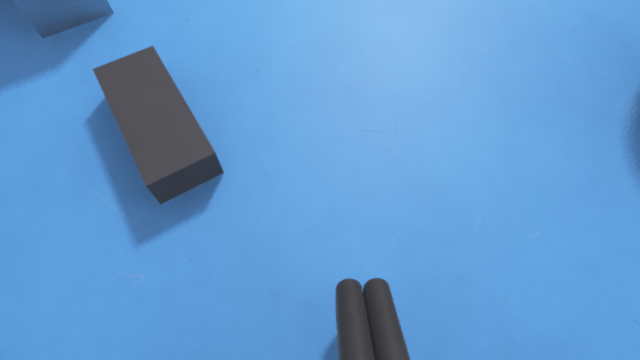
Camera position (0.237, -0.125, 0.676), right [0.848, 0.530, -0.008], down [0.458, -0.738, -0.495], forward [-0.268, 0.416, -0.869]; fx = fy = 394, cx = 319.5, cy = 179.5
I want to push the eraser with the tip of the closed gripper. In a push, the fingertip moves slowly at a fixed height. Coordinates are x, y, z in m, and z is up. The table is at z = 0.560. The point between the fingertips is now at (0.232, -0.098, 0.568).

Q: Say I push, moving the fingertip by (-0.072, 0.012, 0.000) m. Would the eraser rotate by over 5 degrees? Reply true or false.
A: false
